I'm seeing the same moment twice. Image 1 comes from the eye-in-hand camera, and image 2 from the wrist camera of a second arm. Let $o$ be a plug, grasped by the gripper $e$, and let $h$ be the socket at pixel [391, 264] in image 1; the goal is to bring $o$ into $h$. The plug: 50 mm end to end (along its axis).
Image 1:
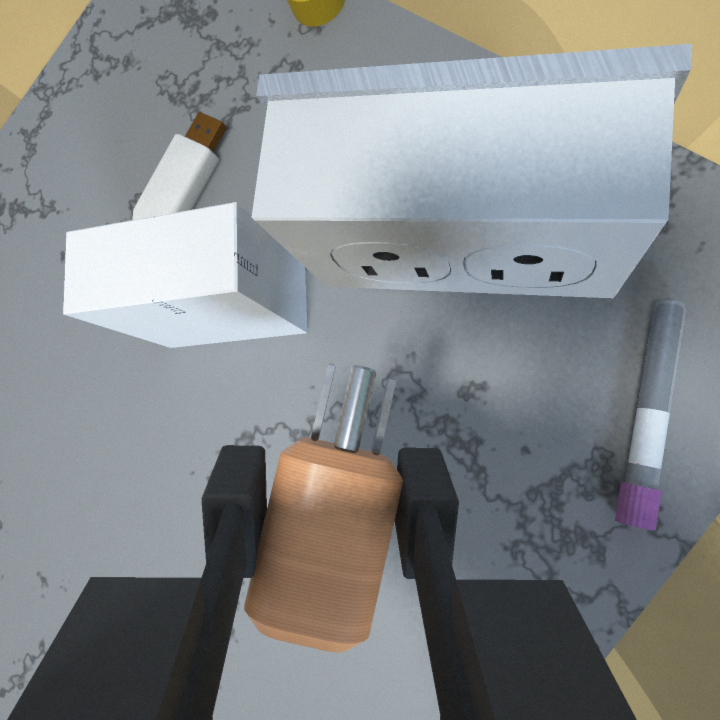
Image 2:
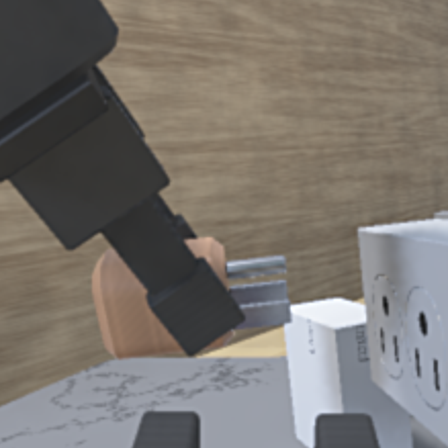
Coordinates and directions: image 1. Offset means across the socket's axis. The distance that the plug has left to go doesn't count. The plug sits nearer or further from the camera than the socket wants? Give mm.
Nearer, 15.1 mm.
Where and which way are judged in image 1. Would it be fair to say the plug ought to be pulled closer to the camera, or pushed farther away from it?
pushed
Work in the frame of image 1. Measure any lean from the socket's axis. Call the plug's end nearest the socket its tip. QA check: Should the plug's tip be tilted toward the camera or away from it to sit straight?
The tip should be tilted 2° away from the camera.
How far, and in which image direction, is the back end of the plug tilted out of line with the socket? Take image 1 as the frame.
6° to the left
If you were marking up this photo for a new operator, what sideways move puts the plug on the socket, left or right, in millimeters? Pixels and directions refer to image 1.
Right, 3.5 mm
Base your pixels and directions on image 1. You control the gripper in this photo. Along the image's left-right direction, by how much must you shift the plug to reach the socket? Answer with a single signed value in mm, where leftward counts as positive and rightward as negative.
-3.5 mm
